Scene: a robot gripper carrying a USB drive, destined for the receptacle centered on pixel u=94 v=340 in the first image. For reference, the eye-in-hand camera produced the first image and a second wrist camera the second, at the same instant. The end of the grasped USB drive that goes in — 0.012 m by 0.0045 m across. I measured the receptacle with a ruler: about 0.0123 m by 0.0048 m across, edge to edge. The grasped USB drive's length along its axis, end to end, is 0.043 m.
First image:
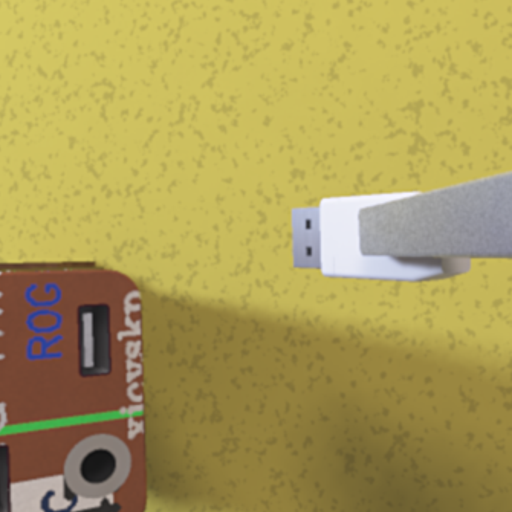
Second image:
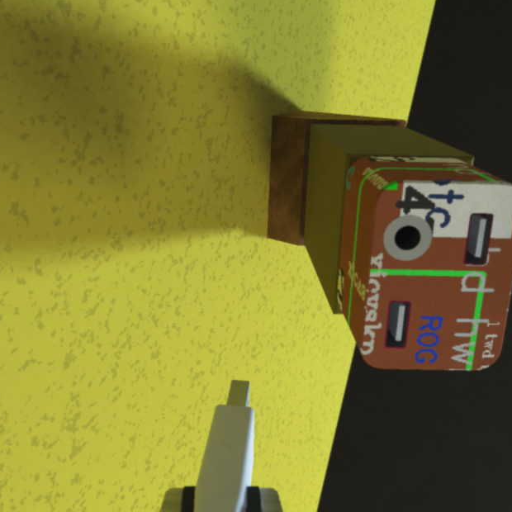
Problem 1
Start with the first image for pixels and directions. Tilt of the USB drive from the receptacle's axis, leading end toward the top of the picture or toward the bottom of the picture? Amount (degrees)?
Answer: up, 1°
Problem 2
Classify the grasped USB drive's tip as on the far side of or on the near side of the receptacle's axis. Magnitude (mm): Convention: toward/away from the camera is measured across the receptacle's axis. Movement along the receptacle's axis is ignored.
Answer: far side, 37.3 mm
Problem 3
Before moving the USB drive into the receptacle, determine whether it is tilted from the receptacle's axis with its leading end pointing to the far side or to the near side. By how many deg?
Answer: near side, 8°
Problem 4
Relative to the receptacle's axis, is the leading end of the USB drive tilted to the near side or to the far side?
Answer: near side
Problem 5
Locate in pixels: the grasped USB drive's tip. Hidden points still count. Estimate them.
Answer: (301, 237)
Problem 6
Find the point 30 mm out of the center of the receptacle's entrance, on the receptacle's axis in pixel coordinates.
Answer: (142, 355)
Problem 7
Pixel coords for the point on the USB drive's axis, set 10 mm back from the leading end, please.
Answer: (331, 237)
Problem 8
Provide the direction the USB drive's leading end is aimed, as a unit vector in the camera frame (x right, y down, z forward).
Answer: [-0.68, -0.03, 0.73]
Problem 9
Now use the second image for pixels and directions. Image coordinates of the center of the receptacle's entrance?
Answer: (397, 324)
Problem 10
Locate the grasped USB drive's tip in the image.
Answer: (240, 401)
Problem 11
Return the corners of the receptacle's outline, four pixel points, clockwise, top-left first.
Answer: (390, 302), (409, 302), (404, 346), (385, 346)
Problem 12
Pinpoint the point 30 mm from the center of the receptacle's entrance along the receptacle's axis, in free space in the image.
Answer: (445, 399)
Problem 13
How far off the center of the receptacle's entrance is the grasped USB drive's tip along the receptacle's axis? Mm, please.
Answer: 6.7 mm
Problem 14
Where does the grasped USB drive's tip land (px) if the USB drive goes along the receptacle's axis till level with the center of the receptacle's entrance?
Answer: (239, 385)
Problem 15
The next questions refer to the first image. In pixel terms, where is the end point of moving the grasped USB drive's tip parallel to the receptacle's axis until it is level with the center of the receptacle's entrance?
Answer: (286, 239)
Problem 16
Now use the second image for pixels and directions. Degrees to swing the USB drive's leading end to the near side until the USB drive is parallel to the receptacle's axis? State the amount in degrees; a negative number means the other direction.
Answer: 4
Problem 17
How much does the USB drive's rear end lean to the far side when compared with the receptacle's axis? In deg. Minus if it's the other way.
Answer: -4
